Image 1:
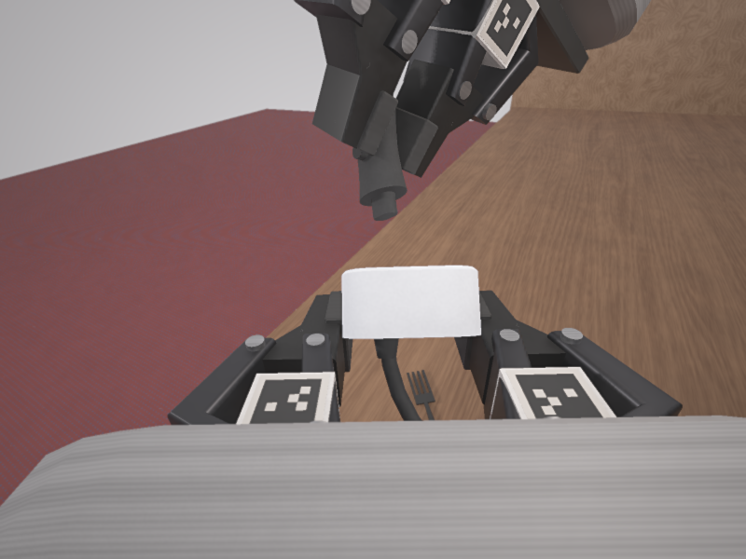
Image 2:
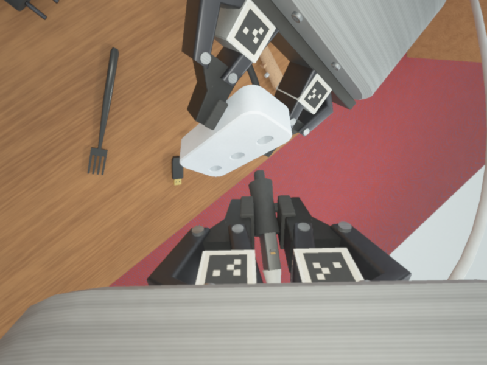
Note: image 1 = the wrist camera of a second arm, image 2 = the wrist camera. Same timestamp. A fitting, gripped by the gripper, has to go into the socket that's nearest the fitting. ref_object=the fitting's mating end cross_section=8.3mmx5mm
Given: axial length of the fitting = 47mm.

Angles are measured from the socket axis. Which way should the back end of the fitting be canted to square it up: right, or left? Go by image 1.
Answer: It should be canted right.
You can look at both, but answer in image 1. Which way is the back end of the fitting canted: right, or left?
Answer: It's canted left.
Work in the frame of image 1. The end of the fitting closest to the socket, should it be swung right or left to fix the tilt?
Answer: It should be swung left.
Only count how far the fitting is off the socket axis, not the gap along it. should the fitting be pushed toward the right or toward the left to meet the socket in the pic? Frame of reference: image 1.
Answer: toward the left
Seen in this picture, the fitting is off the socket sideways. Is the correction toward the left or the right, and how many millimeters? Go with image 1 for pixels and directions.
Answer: Toward the left, 0.7 mm
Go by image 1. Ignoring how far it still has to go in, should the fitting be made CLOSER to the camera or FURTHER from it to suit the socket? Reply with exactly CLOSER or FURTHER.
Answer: CLOSER
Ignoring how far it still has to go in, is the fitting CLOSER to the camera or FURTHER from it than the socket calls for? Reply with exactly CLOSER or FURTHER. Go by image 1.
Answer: FURTHER
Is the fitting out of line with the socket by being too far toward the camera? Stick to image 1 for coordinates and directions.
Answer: No
